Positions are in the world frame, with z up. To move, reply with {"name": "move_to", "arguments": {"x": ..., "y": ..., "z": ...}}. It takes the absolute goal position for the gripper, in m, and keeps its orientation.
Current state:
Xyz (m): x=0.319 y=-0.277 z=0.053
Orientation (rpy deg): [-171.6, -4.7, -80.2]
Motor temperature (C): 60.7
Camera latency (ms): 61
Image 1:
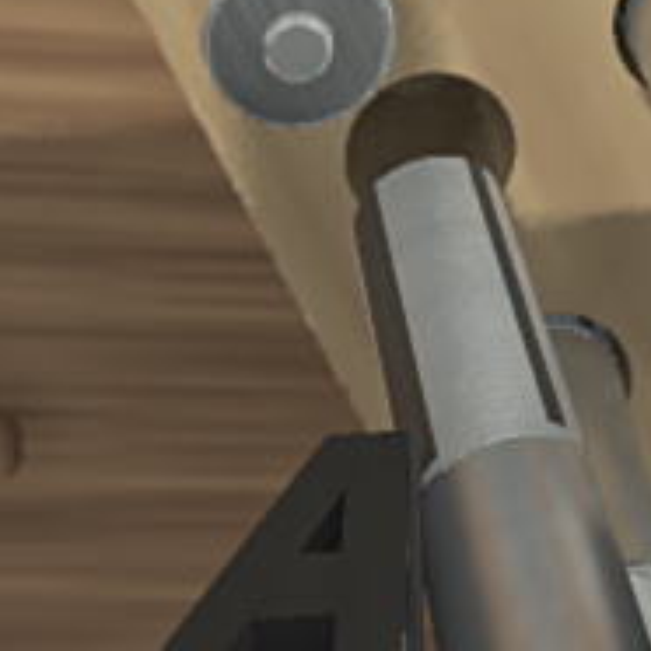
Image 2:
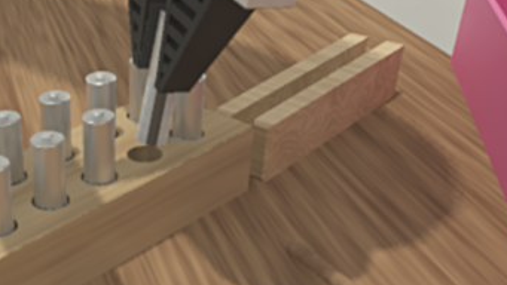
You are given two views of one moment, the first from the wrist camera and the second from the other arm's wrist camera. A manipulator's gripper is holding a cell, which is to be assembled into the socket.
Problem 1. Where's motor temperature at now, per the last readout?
60.7 C

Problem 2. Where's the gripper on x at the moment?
0.319 m

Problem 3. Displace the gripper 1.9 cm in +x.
{"name": "move_to", "arguments": {"x": 0.338, "y": -0.277, "z": 0.053}}
